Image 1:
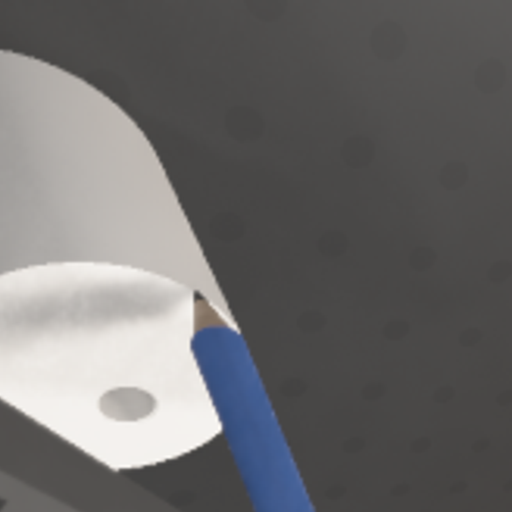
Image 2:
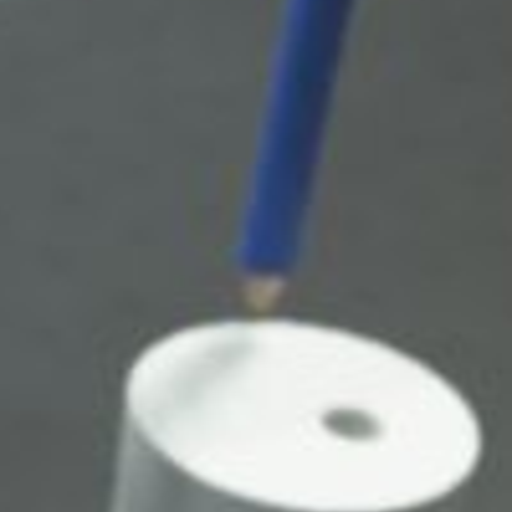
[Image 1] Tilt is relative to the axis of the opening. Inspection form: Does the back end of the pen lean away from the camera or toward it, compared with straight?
The back end leans 3° away from the camera.

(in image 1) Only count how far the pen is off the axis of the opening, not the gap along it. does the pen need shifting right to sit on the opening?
no

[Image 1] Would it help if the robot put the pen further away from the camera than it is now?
Yes

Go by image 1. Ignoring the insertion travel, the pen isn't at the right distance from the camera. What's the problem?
It's too close to the camera.

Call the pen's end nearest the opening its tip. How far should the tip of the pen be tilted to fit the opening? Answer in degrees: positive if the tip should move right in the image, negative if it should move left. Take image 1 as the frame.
-2°

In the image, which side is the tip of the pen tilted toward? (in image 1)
Right
